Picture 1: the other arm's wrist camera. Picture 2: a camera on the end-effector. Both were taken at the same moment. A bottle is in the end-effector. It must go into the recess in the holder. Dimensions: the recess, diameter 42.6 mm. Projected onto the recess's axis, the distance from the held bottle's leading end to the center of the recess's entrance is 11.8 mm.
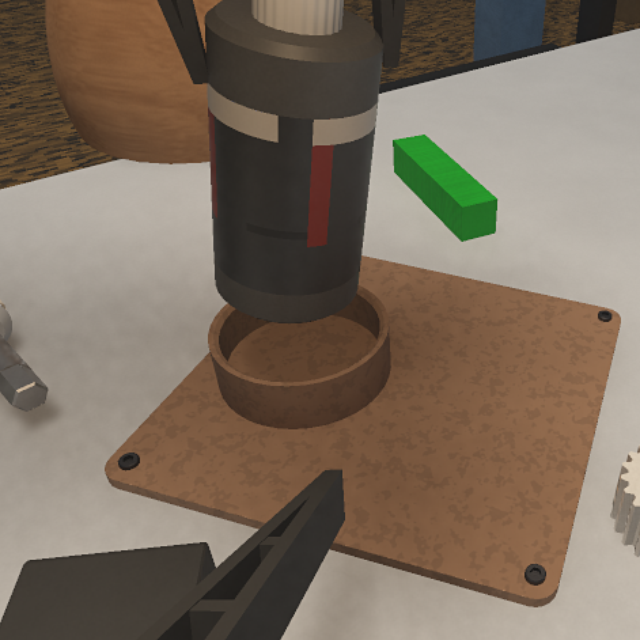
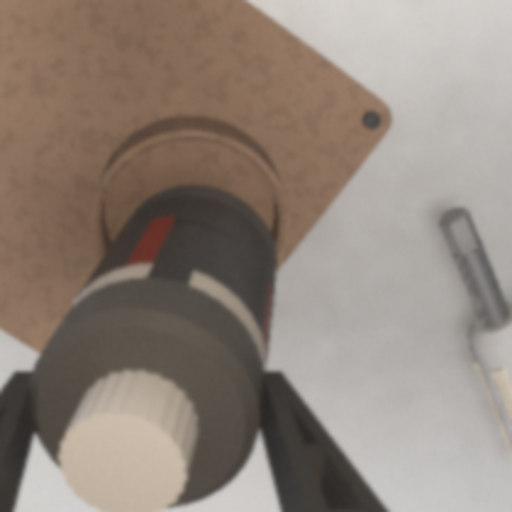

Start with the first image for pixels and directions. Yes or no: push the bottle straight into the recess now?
No. Swing the bottle's back end 8 degrees left, pivoting on its leading end. Move the bottle 2.8 mm closer to the camera. Then push it straight in.
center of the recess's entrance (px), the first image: (300, 325)
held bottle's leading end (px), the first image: (288, 285)
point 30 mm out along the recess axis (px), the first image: (287, 231)
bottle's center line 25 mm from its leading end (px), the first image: (291, 203)
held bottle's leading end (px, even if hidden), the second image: (197, 259)
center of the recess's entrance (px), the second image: (190, 228)
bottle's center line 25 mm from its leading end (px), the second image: (181, 304)
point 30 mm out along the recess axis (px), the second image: (191, 281)
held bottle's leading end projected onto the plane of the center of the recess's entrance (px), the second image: (196, 240)
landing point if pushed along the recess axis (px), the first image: (293, 320)
